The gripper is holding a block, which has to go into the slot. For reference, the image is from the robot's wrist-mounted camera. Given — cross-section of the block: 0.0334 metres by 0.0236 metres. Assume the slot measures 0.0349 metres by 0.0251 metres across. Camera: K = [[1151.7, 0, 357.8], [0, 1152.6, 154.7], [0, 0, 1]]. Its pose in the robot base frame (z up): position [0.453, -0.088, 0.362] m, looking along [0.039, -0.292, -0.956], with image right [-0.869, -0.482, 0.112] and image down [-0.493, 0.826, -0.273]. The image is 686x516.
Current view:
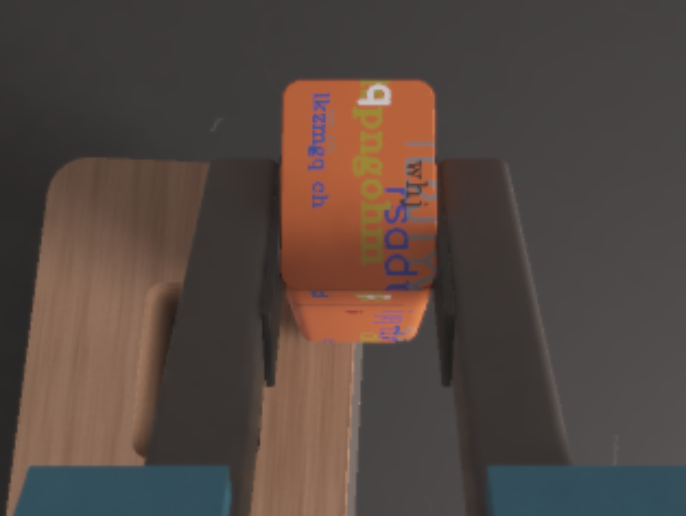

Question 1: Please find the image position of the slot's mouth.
[201, 370]
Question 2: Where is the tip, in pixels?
[358, 259]
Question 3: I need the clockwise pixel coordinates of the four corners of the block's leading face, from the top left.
[301, 180], [415, 180], [417, 342], [299, 342]
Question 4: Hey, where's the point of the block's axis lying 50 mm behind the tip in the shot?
[358, 199]
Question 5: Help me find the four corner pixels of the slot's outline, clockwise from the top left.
[147, 280], [270, 286], [258, 464], [129, 458]
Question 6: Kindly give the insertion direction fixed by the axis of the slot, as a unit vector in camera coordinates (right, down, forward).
[0.00, 0.28, 0.96]
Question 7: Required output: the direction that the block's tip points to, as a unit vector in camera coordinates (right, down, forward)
[0.00, 0.28, 0.96]
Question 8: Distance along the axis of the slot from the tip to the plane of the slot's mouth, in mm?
Unclear when looking along the axis: roughly 0 to 9 mm. A side view would help.
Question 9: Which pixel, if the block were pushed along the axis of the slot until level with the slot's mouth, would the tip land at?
[358, 260]
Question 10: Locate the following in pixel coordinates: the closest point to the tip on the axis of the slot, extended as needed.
[200, 370]
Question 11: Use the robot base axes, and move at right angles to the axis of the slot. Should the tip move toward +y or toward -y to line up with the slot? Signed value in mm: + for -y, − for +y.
-34
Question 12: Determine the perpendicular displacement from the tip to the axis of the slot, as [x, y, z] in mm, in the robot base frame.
[16.3, 34.4, -3.4]
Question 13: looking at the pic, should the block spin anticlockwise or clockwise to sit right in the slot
clockwise
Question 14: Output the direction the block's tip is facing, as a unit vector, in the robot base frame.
[-0.10, -0.05, -0.99]
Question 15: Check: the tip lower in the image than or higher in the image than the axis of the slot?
higher
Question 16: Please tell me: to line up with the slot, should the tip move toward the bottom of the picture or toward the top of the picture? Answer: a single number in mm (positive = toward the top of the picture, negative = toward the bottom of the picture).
-22
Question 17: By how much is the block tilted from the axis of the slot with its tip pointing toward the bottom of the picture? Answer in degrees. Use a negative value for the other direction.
0
